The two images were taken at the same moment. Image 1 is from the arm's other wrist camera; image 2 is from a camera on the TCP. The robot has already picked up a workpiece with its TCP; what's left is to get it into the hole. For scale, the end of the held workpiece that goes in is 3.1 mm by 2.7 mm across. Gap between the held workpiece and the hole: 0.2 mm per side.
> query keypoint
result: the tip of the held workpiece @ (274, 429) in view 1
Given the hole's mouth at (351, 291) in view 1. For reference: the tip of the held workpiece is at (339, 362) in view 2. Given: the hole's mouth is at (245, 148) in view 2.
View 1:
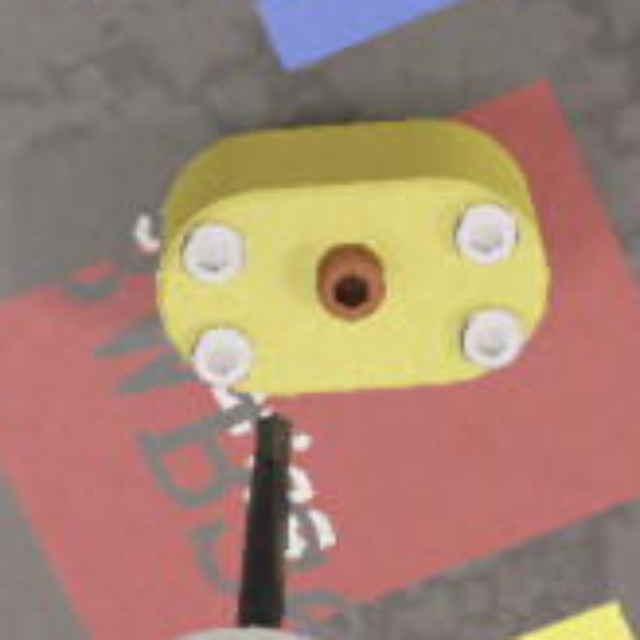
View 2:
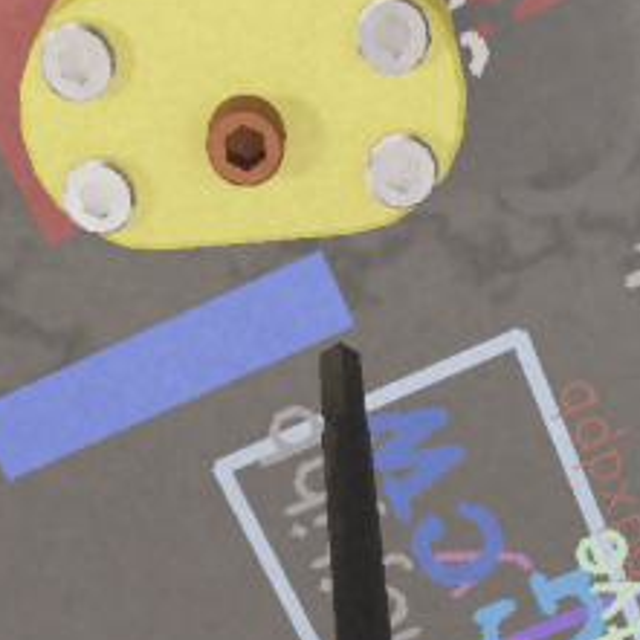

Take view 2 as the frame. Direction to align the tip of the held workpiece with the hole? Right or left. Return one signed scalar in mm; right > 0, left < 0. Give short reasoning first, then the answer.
Tip at (339, 362), hole at (245, 148)
Gap along the axis ≈ 35.1 mm
Pushed straight in, it lands at (337, 204)
Its miss has a component of 94.7 px right
Scale that way ≈ 12.72 px/mm
Offset = 94.7 / 12.72 = 7.4 mm
Final answer: -7.4

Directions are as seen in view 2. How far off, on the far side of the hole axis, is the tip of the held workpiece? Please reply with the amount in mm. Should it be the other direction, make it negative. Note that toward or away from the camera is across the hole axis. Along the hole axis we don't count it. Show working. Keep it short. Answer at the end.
View 2: tip at (339, 362), hole at (245, 148)
View 1: tip at (274, 429), hole at (351, 291)
Let g be the gap along the axis, d the offset away from view 2's camera, and s the offset to the right in view 2
s ≈ 7.4 mm
In view 2 it looks 12.0 mm out along the axis: 0.26 g + 0.96 d - 0.08 s = 12.0
In view 1 it looks 10.0 mm out along the axis: 0.41 g - 0.9 d - 0.15 s = 10.0
Solving: g = 35.1 mm, d = 3.6 mm
Final answer: 3.6

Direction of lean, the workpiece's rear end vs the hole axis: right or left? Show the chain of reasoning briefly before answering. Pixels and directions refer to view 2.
Tip at (339, 362)
30 mm back along its center line: (361, 613)
If it were straight, that would be at (342, 561)
The difference has a component of 23.6 px right
At about 18.36 px/mm, that's 23.6 / 18.36 = 1.3 mm
Its rear end leans asin(1.3 / 30) = 2° that way, so its tip points left
Final answer: right

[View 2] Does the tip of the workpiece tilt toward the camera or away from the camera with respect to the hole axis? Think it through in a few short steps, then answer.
If it were straight, the workpiece would be seen about 20° from end-on
It's seen about 26° from end-on
Its rear end leans 26 - 20 = 6° away from the camera, so its tip points toward the camera
Final answer: toward

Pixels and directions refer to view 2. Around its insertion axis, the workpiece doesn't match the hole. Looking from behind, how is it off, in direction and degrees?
Clockwise by 7°

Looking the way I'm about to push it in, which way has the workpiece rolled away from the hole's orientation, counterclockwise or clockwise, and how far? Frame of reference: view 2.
Clockwise, 7°.
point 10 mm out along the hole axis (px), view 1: (355, 340)
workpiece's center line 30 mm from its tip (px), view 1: (261, 595)
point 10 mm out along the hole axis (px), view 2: (240, 185)
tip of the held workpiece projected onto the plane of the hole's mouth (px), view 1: (271, 246)
